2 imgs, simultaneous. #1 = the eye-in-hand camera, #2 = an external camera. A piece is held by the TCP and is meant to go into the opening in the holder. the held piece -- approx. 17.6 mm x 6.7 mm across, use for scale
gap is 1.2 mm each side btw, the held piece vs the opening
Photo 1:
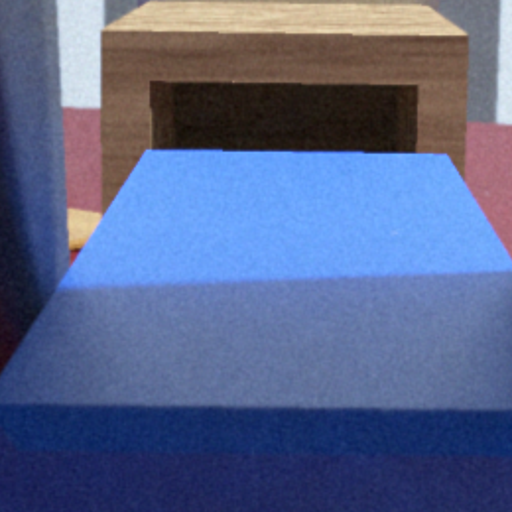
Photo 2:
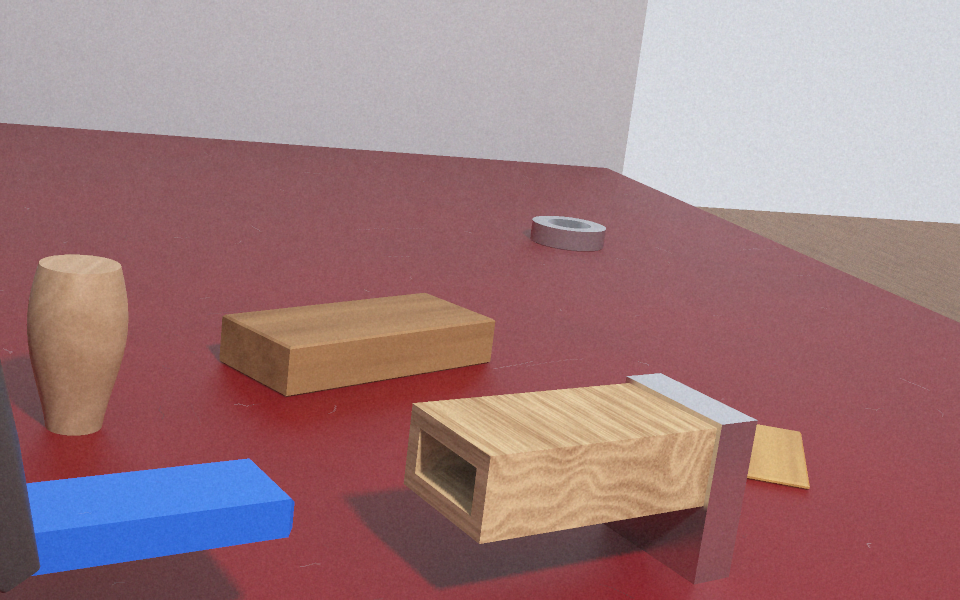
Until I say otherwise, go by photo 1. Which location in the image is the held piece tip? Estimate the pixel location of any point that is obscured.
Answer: (295, 206)

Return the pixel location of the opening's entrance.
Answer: (283, 144)

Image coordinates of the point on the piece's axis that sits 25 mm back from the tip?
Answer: (295, 277)

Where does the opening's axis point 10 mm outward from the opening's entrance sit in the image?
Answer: (282, 159)

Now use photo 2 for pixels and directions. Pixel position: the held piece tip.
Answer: (274, 495)

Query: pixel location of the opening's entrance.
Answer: (444, 470)

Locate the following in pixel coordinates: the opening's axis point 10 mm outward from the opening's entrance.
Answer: (396, 477)

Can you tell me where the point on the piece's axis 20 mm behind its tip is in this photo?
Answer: (157, 511)

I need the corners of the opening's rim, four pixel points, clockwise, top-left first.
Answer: (420, 428), (476, 468), (470, 516), (415, 473)

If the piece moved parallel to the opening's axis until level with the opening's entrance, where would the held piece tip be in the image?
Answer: (447, 473)

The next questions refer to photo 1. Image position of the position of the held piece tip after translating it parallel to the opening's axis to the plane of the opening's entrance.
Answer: (296, 145)

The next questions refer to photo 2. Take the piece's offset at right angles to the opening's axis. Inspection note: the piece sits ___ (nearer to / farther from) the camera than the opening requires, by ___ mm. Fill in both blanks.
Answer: Nearer to, 0.9 mm

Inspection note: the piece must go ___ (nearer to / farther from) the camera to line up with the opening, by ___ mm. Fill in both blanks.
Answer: Farther from, 0.9 mm
